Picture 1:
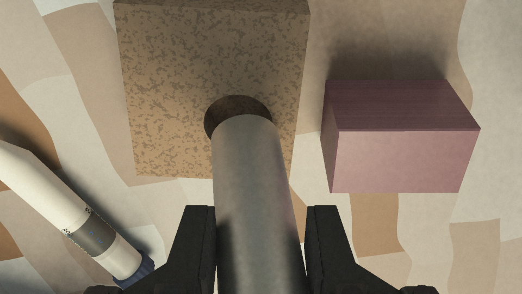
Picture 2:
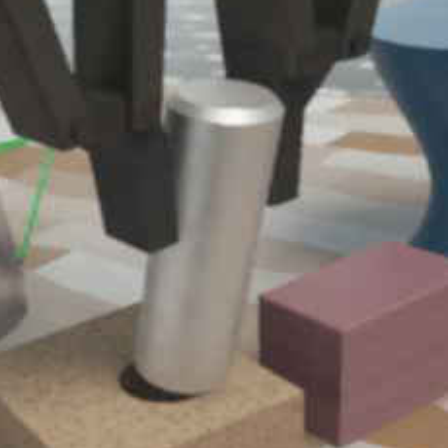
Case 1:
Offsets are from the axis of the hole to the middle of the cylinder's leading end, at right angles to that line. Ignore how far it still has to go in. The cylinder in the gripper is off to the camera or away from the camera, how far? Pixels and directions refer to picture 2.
To the camera, 1.3 mm.

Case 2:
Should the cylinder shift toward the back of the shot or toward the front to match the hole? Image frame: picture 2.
Toward the back

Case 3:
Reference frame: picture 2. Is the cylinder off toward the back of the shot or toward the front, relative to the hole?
Toward the front

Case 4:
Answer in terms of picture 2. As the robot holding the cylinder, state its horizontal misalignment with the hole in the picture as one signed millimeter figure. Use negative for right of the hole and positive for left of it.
-3.7 mm

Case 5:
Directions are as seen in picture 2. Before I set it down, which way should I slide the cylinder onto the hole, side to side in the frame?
Left

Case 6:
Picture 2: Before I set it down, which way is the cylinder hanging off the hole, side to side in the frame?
Right

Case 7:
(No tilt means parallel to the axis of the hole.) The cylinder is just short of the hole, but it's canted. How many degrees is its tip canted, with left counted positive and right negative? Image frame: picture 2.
+10.5°

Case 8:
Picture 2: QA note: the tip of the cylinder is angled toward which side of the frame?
Left

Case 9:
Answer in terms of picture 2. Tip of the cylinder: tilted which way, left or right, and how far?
10.5° to the left

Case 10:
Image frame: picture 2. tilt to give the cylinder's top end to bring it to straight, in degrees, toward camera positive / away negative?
-3.9°
